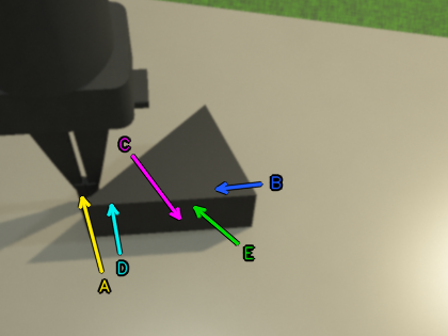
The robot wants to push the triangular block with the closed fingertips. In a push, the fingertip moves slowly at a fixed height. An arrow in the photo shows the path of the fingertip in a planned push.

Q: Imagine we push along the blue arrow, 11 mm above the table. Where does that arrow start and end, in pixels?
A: From [260, 184] to [217, 189]

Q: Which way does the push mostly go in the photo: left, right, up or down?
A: left

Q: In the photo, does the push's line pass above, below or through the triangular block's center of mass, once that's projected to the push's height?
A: Through it

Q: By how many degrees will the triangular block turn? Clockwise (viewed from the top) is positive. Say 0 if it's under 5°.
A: 0
